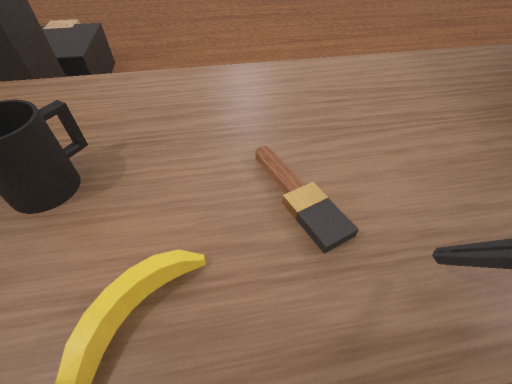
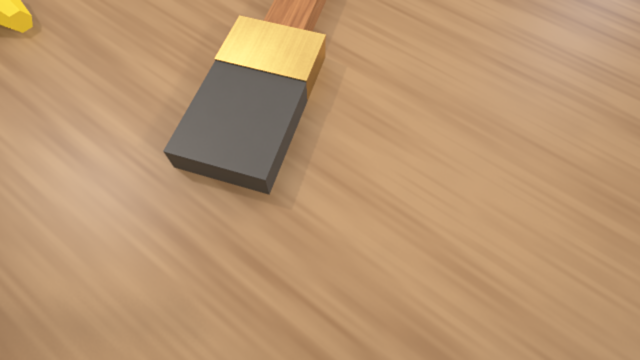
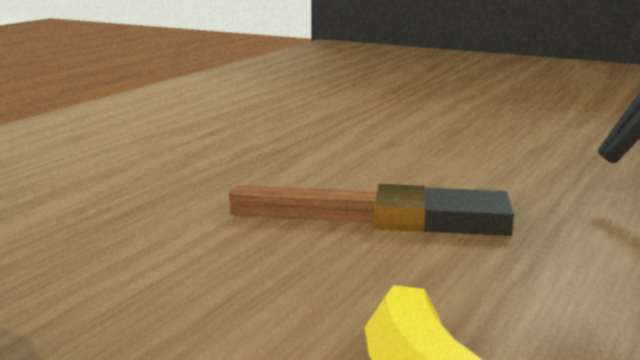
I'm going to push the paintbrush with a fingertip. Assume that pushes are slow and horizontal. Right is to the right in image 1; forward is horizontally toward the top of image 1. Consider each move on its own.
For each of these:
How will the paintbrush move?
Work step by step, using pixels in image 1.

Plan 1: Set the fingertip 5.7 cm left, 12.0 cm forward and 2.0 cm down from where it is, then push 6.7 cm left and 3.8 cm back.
Center of mass: [300, 196]
Path: [334, 172] to [278, 197]
Looking along the push, its line passes 1.1 cm right of the center of mass.
Pushing on the right turns it counterclockwise.
Answer: It slides, and turns counterclockwise by about 20° (seen from above).

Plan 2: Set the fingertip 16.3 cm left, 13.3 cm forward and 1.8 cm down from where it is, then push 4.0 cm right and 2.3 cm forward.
Center of mass: [300, 196]
Path: [243, 163] to [277, 150]
Looking along the push, its line passes 7.4 cm left of the center of mass.
Pushing on the left turns it clockwise.
Answer: It slides, and turns clockwise by about 20° (seen from above).

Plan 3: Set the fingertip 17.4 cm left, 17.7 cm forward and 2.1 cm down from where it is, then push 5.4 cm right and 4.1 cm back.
Center of mass: [300, 196]
Path: [236, 142] to [279, 164]
Looking along the push, its line passes 3.0 cm left of the center of mass.
Pushing on the left turns it clockwise.
Answer: It slides, and turns clockwise by about 10° (seen from above).

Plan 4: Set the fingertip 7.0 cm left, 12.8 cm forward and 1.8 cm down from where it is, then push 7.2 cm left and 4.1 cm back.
Center of mass: [300, 196]
Path: [322, 166] to [261, 192]
Looking along the push, its line passes 2.4 cm right of the center of mass.
Pushing on the right turns it counterclockwise.
Answer: It slides, and turns counterclockwise by about 40° (seen from above).

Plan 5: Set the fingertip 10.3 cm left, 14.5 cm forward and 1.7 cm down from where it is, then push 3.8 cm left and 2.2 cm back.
Center of mass: [300, 196]
Path: [293, 156] to [262, 168]
Looking along the push, its line passes 5.5 cm right of the center of mass.
Pushing on the right turns it counterclockwise.
Answer: It slides, and turns counterclockwise by about 20° (seen from above).

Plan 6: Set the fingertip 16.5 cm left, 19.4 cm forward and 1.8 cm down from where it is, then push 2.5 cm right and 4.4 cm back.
Center of mass: [300, 196]
Path: [243, 132] to [263, 153]
The line of the push goes through the center of mass.
That leaves almost no lever to turn it.
Answer: It slides along with almost no turn.
